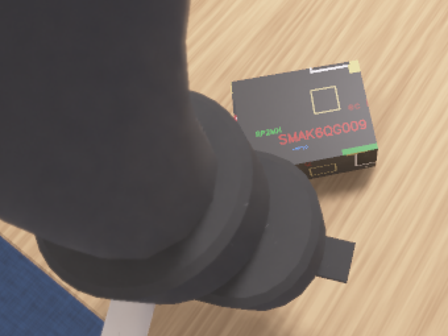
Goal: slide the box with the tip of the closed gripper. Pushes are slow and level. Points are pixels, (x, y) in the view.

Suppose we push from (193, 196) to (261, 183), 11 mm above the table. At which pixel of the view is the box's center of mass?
(304, 125)

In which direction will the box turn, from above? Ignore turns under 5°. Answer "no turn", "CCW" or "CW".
CCW
